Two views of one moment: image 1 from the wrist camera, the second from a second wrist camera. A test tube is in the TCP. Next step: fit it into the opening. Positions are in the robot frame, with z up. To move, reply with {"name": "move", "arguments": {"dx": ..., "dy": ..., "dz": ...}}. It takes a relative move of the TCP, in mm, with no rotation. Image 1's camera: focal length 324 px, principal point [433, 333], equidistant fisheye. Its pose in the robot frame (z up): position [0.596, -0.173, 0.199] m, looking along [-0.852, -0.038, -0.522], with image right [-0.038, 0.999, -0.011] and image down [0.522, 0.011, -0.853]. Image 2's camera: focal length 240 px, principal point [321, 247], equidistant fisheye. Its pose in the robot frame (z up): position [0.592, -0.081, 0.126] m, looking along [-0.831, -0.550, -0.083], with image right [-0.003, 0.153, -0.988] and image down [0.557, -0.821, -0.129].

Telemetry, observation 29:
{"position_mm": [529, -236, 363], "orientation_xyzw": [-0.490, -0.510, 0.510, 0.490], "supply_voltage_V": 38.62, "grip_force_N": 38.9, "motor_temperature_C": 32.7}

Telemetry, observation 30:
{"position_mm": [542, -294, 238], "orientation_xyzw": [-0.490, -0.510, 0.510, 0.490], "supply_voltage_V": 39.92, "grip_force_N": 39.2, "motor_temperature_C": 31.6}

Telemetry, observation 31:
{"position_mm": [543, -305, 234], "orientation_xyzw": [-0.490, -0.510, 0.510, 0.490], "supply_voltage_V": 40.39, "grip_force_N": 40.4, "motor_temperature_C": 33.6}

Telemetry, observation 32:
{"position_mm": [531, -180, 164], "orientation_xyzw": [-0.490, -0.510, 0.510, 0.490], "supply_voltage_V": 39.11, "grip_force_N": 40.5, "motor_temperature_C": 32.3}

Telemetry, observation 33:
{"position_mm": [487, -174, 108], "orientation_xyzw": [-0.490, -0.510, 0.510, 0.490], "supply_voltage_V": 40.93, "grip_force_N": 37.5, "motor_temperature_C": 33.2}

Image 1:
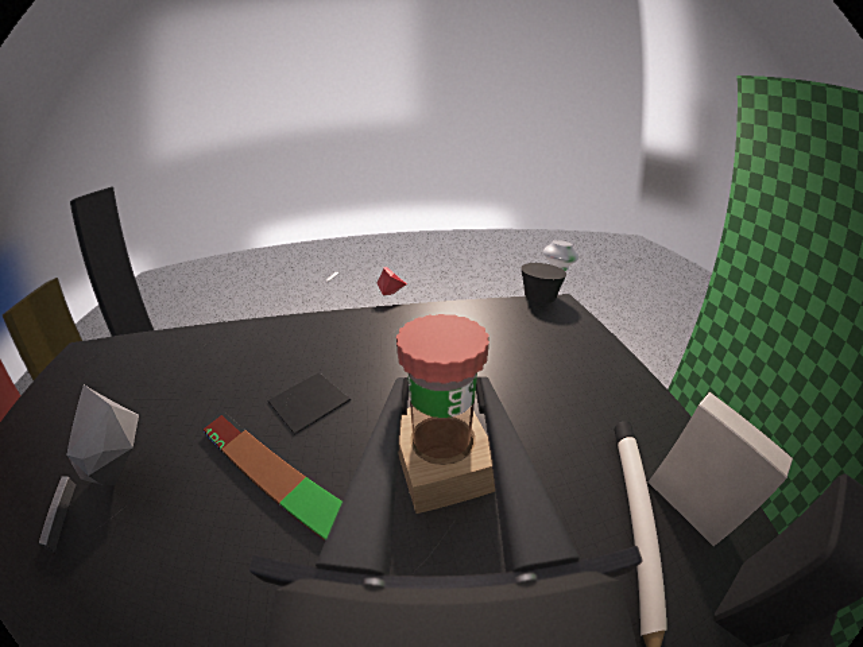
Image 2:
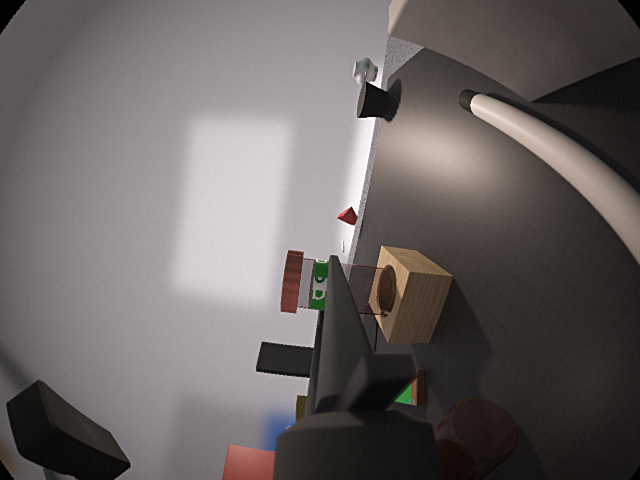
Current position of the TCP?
[487, -174, 108]
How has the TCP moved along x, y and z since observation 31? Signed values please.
[-56, 131, -126]
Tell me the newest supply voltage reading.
40.93 V
